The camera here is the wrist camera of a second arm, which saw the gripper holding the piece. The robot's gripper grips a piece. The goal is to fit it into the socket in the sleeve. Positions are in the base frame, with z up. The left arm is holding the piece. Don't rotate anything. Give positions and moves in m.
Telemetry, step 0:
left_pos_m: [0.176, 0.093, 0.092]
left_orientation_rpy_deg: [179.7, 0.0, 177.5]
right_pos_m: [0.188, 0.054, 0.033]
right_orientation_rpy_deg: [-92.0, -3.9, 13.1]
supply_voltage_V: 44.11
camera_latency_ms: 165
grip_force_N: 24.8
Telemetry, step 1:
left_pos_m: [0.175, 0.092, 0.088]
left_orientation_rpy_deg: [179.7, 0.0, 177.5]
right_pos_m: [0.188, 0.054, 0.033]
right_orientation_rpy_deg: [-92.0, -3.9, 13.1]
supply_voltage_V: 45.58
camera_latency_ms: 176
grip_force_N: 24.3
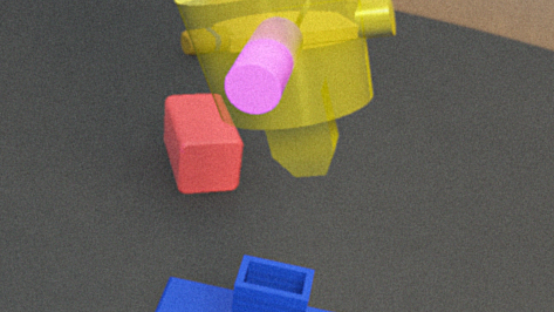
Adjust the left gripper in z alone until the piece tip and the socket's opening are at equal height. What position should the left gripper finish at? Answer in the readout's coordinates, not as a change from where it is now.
[0.175, 0.092, 0.066]

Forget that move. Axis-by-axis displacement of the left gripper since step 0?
[-0.001, -0.001, -0.004]
